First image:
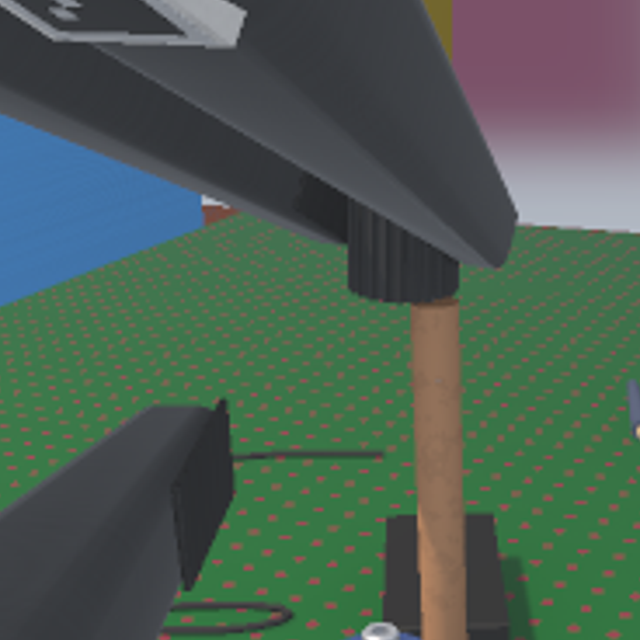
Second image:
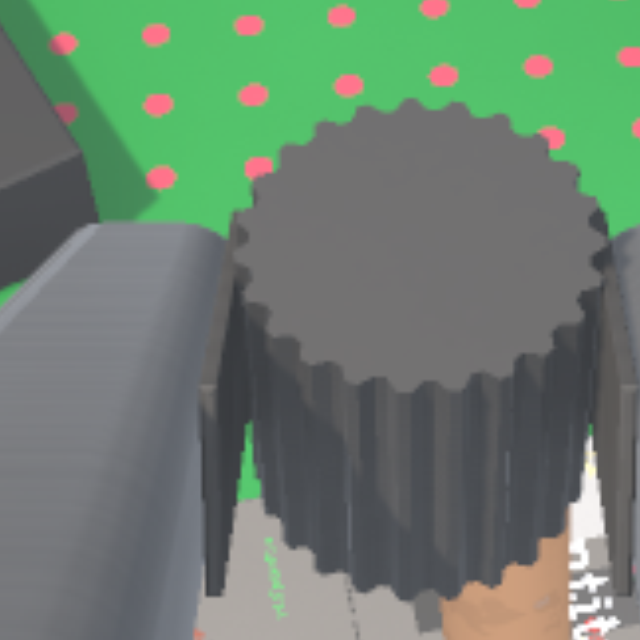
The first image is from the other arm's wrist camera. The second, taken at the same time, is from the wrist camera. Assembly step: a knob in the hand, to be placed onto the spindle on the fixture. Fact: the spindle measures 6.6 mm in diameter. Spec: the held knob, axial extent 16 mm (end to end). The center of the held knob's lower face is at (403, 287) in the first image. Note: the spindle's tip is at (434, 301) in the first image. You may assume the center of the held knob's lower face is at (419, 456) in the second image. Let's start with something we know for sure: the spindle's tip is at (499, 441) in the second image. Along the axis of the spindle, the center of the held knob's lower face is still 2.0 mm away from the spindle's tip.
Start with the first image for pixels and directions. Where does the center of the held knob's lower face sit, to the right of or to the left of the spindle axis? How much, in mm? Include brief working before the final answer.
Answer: Lower end at (403, 287), spindle at (434, 301)
Gap along the axis ≈ 2.0 mm
Pushed straight on, it lands at (404, 302)
Its miss has a component of 30.4 px to the left
Scale that way ≈ 7.45 px/mm
Offset = 30.4 / 7.45 = 4.1 mm
Final answer: left, 4.1 mm
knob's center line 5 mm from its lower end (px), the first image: (404, 251)
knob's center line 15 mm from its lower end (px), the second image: (419, 255)
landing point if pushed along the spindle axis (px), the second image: (421, 479)
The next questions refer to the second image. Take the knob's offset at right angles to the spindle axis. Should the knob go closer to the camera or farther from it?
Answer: Farther
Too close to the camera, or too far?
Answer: Too close.
